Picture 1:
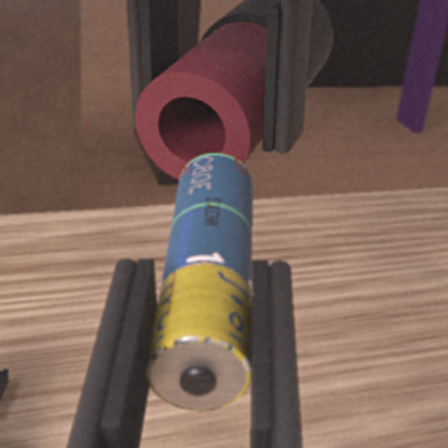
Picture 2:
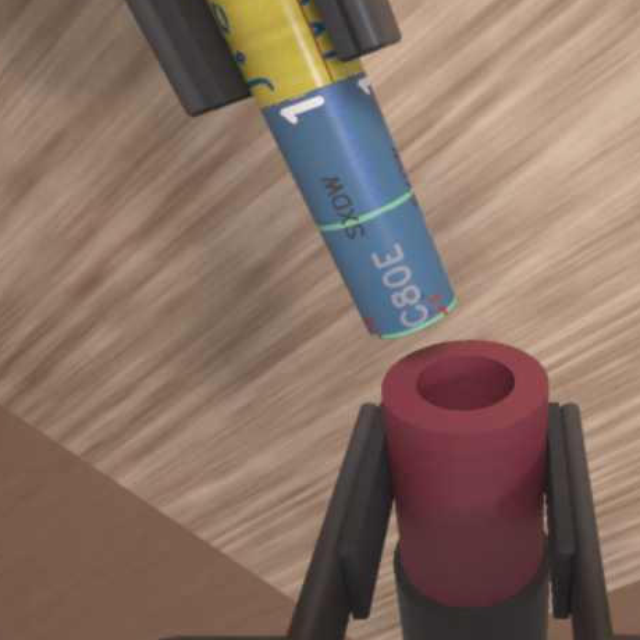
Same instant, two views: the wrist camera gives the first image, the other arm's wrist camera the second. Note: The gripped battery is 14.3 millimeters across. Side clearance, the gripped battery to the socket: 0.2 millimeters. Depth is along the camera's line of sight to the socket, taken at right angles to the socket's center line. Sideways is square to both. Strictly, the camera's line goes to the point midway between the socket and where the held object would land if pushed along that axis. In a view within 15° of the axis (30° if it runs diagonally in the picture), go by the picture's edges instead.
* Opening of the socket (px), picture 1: (191, 130)
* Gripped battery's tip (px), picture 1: (216, 184)
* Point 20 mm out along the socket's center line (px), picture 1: (148, 176)
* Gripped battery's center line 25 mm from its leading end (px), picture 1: (209, 263)
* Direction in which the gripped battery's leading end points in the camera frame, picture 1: [-0.02, -0.54, 0.84]
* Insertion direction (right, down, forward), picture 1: [0.30, -0.48, 0.83]
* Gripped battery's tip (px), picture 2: (413, 315)
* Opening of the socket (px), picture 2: (465, 381)
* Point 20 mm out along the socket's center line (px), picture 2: (460, 256)
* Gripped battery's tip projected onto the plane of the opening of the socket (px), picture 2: (417, 357)
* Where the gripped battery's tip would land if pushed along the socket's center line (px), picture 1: (229, 167)
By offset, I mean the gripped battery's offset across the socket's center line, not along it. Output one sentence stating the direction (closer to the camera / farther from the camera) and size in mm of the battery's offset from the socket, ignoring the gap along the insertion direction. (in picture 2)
The battery is 7.8 mm farther from the camera.
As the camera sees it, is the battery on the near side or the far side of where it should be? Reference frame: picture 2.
the far side
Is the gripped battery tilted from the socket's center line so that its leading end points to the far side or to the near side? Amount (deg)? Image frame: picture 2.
Near side, 4 deg
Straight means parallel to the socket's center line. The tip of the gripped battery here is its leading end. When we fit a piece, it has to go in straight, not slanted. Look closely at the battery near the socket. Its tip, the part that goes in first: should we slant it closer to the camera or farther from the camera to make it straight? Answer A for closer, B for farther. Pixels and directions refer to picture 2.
B
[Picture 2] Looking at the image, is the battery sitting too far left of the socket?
Yes
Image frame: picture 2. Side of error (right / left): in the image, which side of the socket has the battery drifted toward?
Left
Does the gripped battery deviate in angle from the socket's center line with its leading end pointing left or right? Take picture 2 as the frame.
Right
